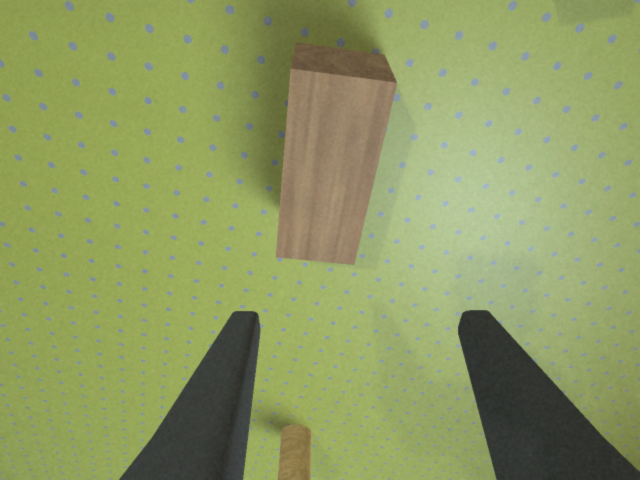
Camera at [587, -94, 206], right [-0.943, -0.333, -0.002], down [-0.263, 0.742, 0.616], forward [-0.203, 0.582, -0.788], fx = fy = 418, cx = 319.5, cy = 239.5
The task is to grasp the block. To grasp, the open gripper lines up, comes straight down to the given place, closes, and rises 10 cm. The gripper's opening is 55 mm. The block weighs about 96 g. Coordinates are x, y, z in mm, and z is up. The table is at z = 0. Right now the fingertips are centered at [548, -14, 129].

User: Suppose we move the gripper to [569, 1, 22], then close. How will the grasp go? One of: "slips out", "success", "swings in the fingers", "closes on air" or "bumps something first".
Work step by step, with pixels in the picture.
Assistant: Open fingertips: [235, 162] and [348, 162]
Their height above the table: 22 mm
Way in: a finger hits the block at [350, 175].
Answer: bumps something first
